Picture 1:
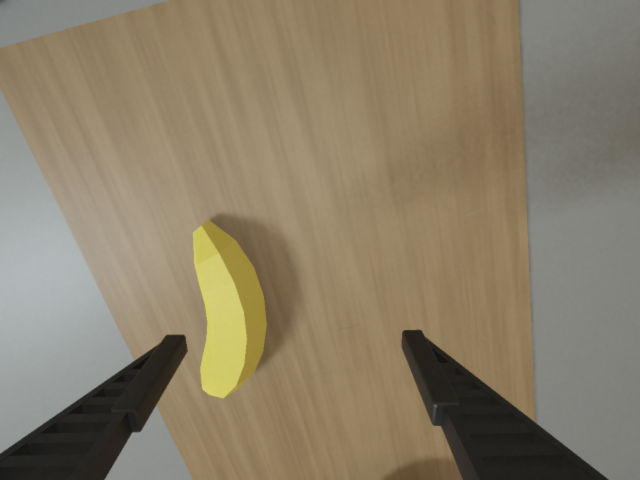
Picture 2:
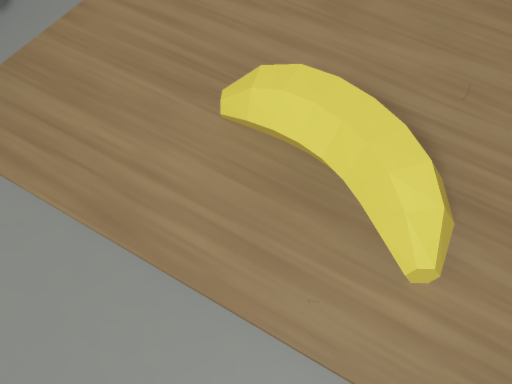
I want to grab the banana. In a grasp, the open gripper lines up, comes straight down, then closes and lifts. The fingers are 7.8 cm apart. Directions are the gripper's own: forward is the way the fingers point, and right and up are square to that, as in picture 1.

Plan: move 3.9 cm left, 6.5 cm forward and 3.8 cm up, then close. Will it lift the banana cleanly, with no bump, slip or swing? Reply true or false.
false
